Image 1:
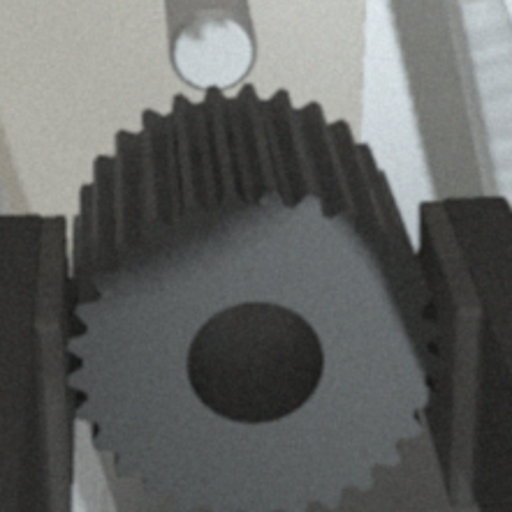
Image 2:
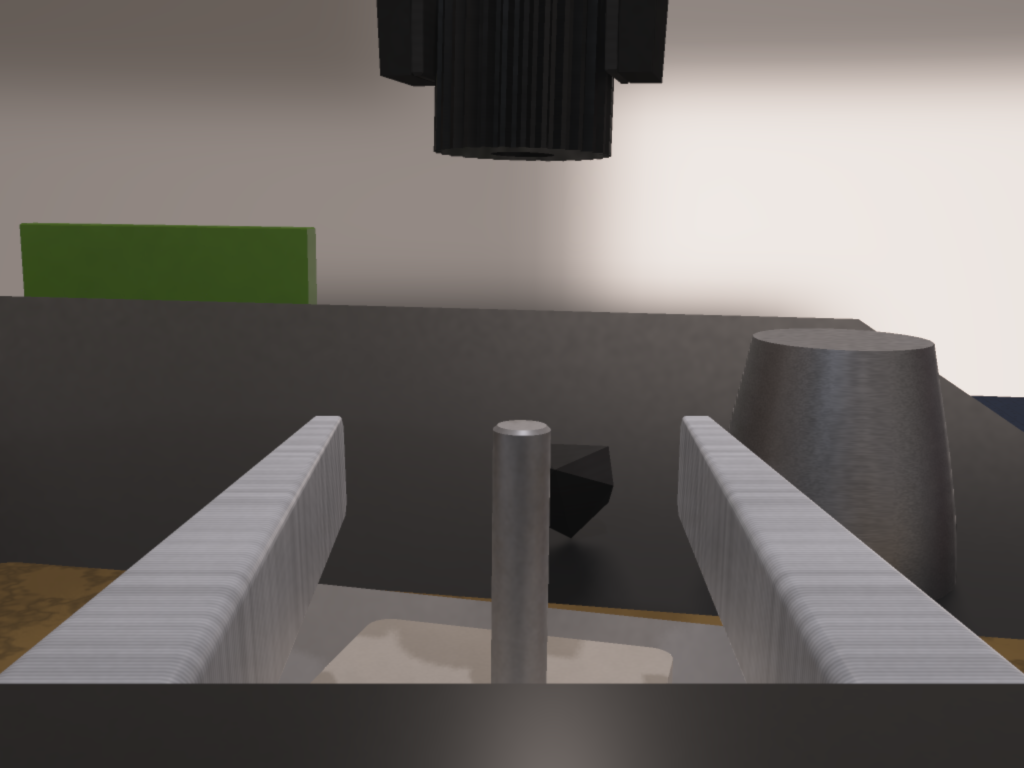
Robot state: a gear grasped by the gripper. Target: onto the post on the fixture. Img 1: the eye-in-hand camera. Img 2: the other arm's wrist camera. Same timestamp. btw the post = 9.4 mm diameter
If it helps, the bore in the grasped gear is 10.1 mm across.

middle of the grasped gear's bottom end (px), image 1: (234,236)
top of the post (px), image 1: (213,53)
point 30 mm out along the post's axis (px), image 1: (229,167)
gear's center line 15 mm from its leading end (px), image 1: (247,313)
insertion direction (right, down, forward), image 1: [-0.01, -0.40, 0.92]
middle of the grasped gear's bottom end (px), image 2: (522,154)
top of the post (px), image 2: (521,425)
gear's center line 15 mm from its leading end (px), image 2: (525,54)
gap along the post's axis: 43 mm
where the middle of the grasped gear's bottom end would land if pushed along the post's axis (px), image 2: (519,425)
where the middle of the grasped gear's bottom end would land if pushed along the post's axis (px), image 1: (210,58)
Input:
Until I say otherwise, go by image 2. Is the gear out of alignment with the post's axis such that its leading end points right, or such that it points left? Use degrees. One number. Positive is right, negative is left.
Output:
-0.9
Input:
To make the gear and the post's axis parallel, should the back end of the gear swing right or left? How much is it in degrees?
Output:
0.9° left
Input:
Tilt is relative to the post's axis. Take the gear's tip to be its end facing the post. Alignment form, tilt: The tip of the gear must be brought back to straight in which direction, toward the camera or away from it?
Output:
The tip must be brought back 2.2° away from the camera.
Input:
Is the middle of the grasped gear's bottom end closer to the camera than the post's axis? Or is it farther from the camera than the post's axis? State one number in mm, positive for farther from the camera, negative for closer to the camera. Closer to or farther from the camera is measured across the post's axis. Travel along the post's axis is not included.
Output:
-1
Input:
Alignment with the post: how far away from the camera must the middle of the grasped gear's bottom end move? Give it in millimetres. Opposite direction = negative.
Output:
1
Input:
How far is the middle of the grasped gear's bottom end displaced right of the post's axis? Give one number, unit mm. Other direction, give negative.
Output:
0
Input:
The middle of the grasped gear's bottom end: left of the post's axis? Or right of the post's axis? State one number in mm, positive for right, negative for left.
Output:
0
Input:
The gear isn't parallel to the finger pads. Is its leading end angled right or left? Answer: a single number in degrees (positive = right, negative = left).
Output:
-0.4
